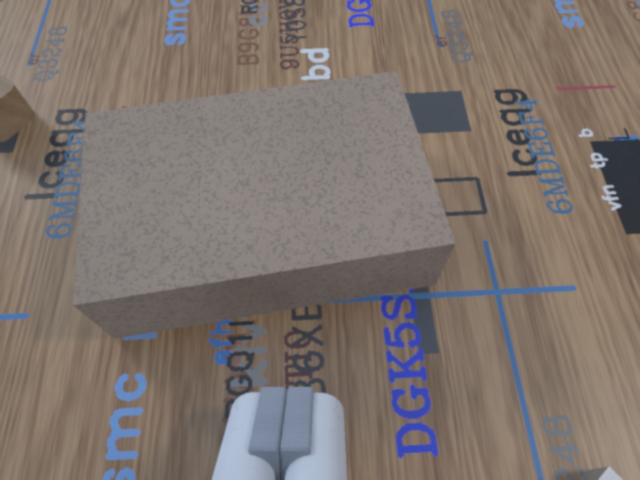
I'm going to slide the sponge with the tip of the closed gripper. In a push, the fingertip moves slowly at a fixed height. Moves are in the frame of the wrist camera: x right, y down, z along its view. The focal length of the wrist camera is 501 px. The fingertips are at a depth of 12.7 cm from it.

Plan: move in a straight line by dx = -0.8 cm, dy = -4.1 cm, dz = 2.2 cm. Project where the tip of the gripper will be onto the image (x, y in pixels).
[267, 248]

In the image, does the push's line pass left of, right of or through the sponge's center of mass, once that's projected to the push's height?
Through it

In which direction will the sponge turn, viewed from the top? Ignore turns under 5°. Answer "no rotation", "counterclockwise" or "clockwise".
no rotation

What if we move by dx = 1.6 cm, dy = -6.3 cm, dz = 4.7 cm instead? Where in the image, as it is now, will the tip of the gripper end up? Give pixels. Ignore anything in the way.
[341, 183]

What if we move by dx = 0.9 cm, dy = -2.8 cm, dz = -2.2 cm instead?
[324, 313]

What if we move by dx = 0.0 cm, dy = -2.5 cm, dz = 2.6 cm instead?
[293, 301]
